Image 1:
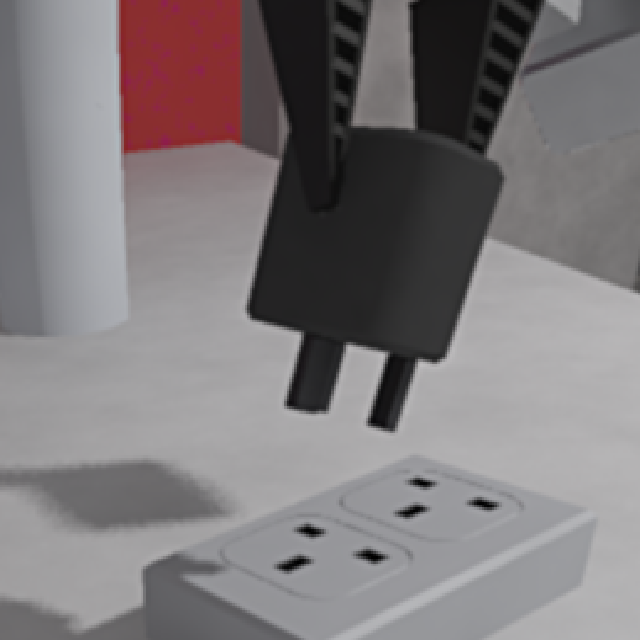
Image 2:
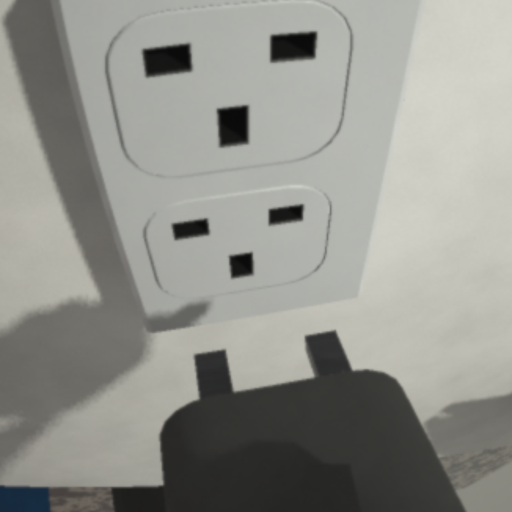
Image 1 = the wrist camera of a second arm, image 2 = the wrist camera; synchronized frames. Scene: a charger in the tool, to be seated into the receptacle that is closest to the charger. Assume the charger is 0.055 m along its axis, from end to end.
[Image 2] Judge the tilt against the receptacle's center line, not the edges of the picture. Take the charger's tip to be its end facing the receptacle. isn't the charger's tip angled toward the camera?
no
